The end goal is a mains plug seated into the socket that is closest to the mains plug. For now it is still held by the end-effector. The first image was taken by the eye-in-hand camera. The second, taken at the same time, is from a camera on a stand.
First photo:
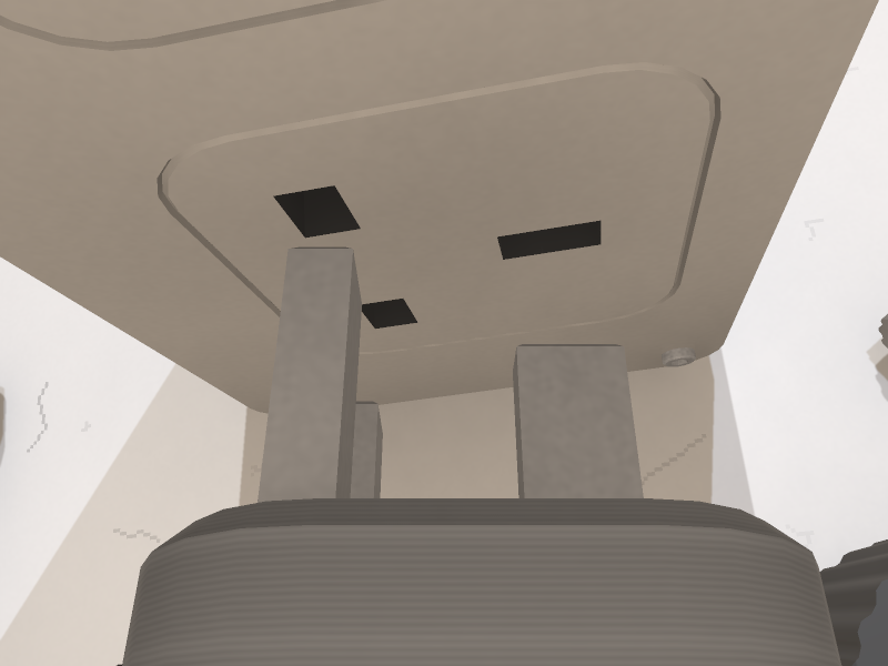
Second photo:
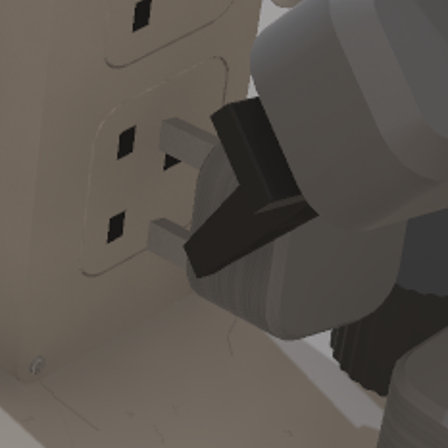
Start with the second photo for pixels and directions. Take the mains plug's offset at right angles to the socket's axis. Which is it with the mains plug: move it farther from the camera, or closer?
Move it farther from the camera, 3.3 mm.
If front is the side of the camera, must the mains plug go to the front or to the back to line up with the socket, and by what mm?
To the back, 3.3 mm.
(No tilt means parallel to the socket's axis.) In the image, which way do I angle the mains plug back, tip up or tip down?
Tip up
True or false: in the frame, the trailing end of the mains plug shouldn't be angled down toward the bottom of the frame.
False
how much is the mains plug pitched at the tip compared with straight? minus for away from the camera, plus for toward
-10°
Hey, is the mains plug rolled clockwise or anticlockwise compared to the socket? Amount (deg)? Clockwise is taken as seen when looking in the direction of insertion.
clockwise, 11 degrees
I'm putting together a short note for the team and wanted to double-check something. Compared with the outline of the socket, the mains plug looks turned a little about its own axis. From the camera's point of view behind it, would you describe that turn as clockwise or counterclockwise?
Clockwise
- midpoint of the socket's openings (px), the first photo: (464, 254)
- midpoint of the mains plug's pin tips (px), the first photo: (468, 353)
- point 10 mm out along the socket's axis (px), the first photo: (475, 363)
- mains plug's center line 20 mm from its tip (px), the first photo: (473, 625)
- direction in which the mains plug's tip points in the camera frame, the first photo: [0.00, -0.86, 0.51]
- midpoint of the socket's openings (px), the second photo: (153, 168)
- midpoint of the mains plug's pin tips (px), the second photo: (193, 174)
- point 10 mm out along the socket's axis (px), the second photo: (187, 191)
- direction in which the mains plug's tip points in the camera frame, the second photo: [-0.59, -0.40, 0.70]
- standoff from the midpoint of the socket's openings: 10.8 mm
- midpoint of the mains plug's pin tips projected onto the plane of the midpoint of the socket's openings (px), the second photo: (156, 149)
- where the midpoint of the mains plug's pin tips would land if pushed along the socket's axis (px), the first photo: (456, 229)
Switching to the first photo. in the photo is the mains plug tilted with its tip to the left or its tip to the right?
right
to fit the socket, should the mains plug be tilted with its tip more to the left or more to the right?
left
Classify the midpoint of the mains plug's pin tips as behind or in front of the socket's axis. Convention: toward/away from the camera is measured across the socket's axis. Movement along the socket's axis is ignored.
in front
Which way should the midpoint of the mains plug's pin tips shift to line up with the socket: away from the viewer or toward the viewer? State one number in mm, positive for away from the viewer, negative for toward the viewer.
4.9
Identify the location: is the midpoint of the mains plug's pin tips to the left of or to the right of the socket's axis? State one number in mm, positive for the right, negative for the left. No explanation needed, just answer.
-0.5
